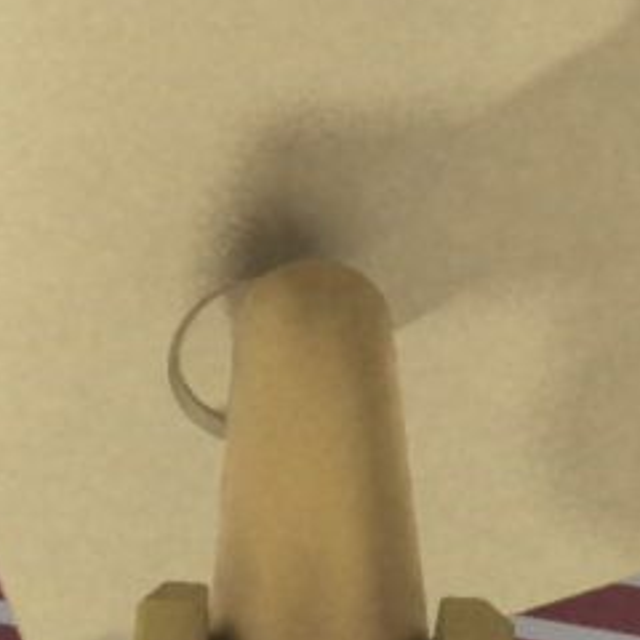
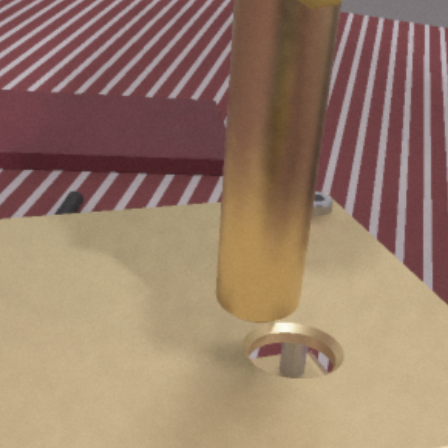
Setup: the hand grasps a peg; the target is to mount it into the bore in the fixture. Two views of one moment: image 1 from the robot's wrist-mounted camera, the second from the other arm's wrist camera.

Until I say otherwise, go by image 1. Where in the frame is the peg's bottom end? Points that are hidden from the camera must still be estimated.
[314, 329]
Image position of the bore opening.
[259, 362]
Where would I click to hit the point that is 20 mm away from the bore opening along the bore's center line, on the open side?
[299, 489]
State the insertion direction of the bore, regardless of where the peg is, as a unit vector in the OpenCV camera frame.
[-0.10, -0.40, 0.91]
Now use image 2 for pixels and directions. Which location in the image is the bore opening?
[293, 349]
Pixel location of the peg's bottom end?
[257, 299]
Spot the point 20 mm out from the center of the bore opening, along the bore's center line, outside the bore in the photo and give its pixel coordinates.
[312, 212]
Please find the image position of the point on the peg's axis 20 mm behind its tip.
[271, 167]
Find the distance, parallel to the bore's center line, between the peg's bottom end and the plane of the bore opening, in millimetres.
6 mm
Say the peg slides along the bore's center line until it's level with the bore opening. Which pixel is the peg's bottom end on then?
[253, 336]
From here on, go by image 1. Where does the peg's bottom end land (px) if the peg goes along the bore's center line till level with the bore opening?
[301, 298]
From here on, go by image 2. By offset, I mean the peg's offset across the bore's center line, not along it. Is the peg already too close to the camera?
No
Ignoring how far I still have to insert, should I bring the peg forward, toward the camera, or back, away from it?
I should bring it forward.
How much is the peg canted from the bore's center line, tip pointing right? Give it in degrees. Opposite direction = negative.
0
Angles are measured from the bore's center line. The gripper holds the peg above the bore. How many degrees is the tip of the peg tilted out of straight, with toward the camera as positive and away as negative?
-9°
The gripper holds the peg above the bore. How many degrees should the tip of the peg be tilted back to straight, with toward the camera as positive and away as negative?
+9°
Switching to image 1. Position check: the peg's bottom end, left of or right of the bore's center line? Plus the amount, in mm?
5 mm right
